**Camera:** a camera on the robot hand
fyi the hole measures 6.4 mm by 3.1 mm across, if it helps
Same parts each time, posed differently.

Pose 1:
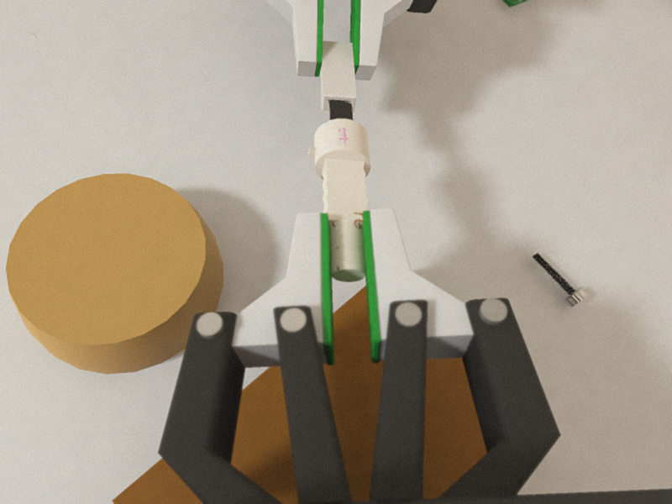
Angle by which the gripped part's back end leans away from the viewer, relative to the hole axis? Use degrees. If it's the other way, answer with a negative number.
0

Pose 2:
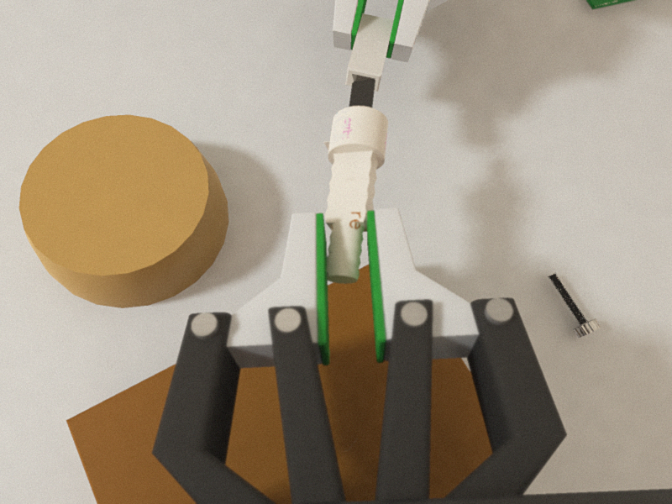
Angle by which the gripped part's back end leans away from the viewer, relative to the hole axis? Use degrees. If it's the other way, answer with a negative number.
9

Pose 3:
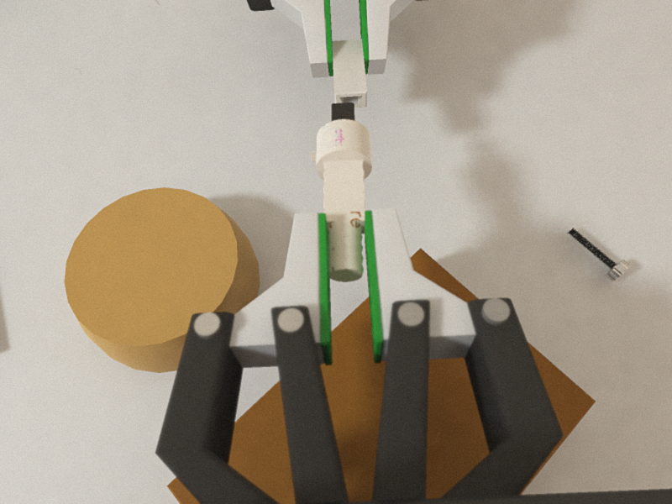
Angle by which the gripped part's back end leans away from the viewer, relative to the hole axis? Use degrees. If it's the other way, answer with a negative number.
-1

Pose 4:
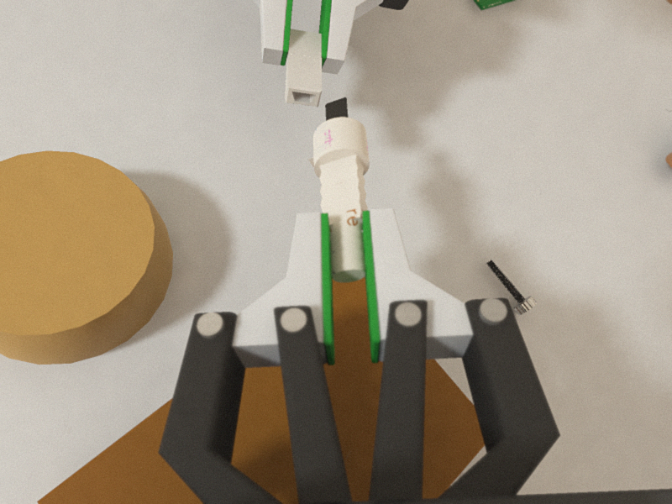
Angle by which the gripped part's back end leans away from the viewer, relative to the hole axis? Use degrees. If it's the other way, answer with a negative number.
-1

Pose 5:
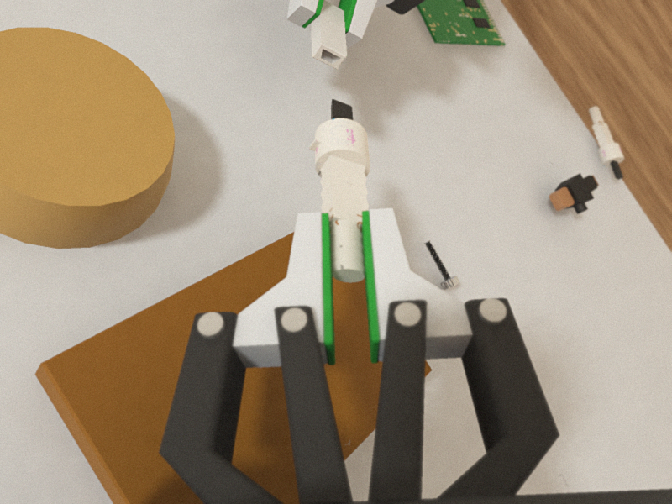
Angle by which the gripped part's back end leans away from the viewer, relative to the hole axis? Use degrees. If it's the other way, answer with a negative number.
0
